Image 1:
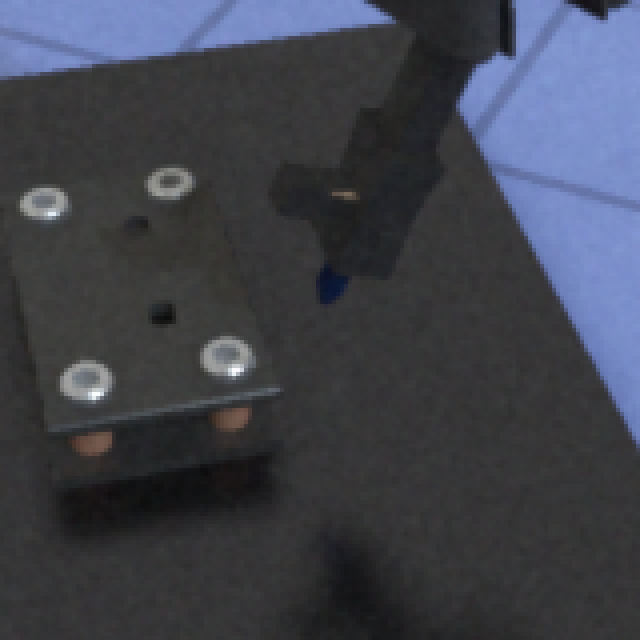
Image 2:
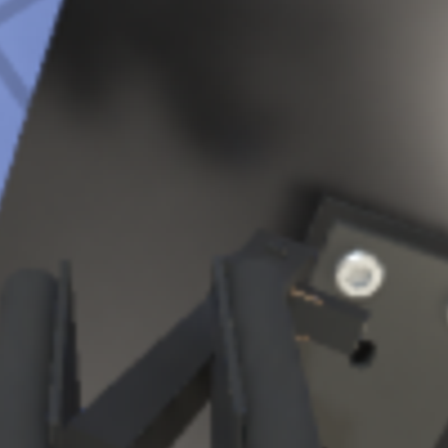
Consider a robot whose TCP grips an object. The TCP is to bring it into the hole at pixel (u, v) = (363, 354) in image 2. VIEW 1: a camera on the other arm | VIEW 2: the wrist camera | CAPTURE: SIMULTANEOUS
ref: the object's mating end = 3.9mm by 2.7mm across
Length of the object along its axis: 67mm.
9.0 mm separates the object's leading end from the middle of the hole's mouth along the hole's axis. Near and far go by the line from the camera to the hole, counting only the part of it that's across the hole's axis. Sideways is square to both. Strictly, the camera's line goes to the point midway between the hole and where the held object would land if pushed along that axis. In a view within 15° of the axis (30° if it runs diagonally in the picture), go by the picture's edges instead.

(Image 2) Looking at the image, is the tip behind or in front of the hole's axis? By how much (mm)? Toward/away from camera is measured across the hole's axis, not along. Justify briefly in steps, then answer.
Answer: Image 2: tip at [288, 262], hole at [363, 354]
Image 1: tip at [323, 299], hole at [162, 313]
Let g be the gap along the axis, d the offset away from image 2's camera, and s the offset to the right in image 2
s ≈ -5.0 mm
In image 2 it looks -13.6 mm out along the axis: 0.5 g + 0.87 d + 0.03 s = -13.6
In image 1 it looks 0.3 mm out along the axis: 0.76 g + 0.43 d - 0.49 s = 0.3
Solving: g = 8.8 mm, d = -20.5 mm
Answer: 20.5 mm in front
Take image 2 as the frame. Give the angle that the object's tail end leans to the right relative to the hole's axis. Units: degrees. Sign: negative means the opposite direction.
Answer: -15
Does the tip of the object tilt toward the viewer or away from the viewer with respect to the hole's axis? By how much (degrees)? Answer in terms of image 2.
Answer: 16 degrees away
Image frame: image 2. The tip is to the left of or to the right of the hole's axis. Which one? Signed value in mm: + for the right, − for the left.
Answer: -5.0
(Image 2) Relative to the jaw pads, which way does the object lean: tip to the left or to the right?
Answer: Right
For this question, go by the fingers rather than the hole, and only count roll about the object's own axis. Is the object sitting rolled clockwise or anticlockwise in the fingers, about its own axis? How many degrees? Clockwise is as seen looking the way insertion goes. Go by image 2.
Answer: Unclear from this view: probably between 39 degrees clockwise and 3 degrees clockwise. I'd look again from closer, or from another side.
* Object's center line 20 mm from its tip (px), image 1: [387, 168]
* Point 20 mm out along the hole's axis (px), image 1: [154, 184]
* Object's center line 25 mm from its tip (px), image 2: [237, 316]
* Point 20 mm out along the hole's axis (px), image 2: [392, 431]
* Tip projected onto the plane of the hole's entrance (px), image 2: [279, 235]
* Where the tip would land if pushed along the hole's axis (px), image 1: [323, 357]
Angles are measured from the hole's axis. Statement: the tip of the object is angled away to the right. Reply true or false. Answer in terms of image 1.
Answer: false
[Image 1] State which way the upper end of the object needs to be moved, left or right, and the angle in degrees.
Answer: Left, 22 degrees
